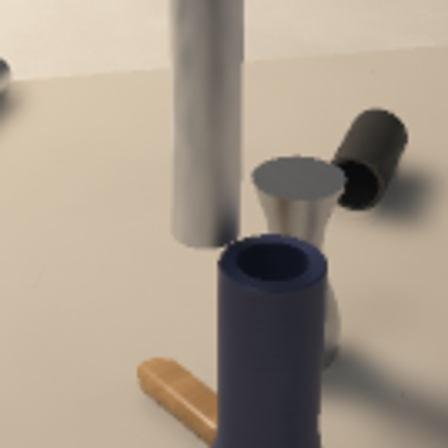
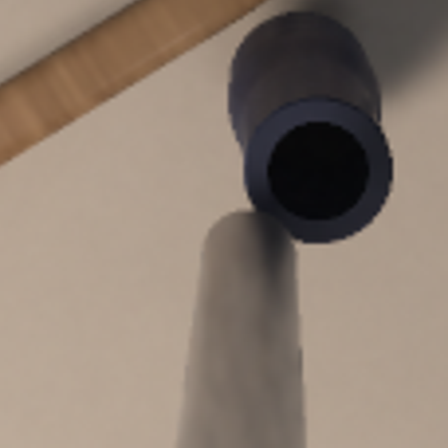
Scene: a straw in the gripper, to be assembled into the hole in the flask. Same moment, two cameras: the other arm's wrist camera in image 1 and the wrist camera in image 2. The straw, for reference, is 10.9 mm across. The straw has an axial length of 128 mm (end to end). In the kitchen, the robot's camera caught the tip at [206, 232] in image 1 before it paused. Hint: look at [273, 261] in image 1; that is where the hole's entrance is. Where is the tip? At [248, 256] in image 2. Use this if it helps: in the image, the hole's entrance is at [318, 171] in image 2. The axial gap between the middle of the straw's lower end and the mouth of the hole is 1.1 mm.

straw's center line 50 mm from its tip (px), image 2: [243, 384]
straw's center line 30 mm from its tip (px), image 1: [206, 56]
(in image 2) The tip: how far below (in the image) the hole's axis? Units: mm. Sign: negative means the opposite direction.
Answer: 9.7
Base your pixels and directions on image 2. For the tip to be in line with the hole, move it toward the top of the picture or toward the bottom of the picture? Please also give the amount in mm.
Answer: up, 9.7 mm
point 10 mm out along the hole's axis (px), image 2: [321, 189]
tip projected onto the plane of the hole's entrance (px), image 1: [206, 238]
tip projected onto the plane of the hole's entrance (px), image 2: [248, 253]
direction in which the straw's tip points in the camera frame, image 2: [0.02, -0.14, 0.99]
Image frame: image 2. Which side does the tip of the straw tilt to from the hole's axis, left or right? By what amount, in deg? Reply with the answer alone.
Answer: right, 1°
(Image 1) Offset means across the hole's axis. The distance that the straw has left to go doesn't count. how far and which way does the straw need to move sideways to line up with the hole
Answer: 10.6 mm right
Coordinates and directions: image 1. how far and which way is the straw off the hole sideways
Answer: 10.6 mm left
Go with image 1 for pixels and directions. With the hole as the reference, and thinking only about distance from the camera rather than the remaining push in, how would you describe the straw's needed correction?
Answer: Closer to the camera
